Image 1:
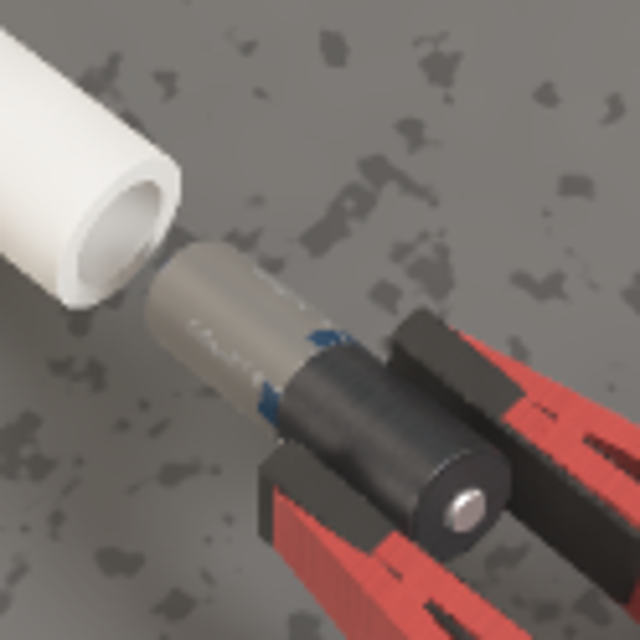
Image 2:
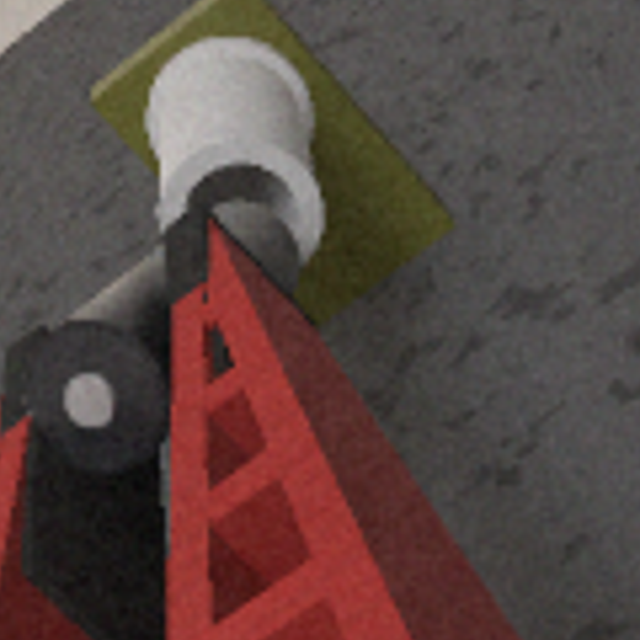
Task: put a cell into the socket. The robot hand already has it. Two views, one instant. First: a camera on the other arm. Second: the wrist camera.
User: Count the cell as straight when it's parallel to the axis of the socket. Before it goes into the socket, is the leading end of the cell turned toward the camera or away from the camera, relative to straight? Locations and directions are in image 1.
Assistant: away
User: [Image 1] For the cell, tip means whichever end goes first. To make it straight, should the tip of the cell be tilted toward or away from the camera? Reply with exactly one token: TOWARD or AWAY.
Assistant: TOWARD
